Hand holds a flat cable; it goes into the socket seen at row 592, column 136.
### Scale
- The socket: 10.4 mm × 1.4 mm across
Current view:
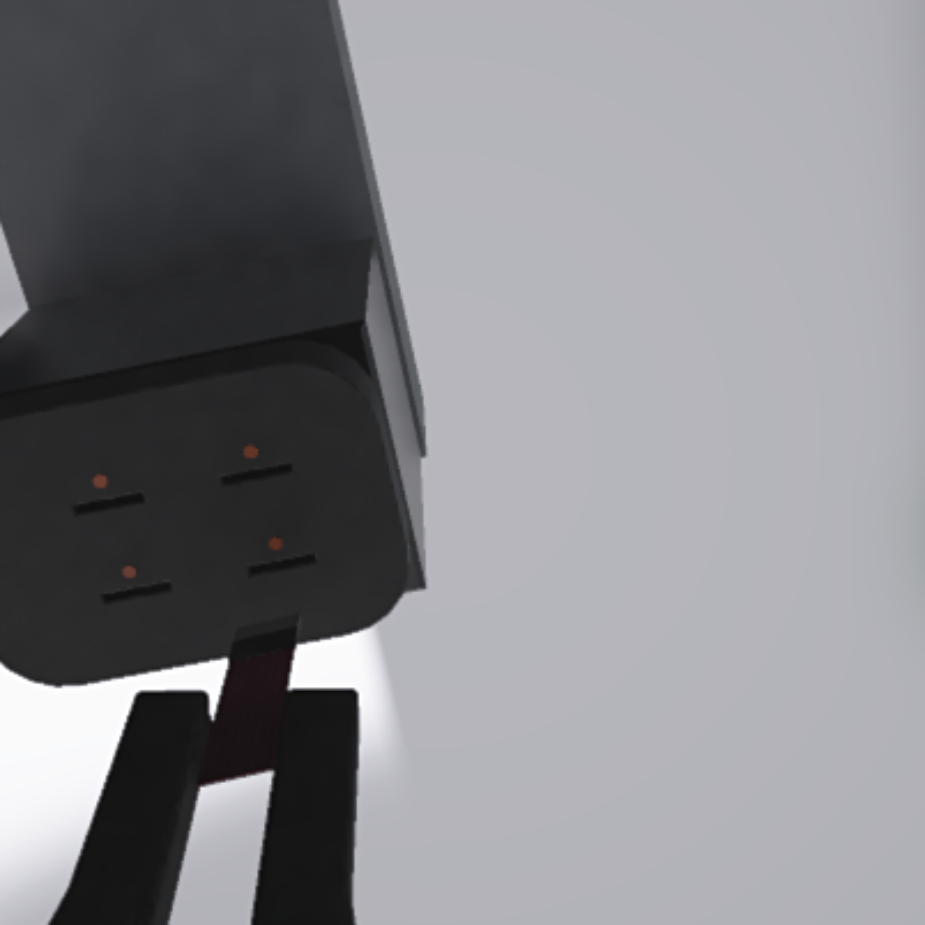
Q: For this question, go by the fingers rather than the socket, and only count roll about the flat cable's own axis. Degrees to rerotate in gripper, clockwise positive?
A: +15°
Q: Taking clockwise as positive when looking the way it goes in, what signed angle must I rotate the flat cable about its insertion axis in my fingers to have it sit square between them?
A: 15°
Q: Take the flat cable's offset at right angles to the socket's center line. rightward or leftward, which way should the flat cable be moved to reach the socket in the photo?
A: leftward
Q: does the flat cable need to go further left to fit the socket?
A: yes
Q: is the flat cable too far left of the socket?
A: no
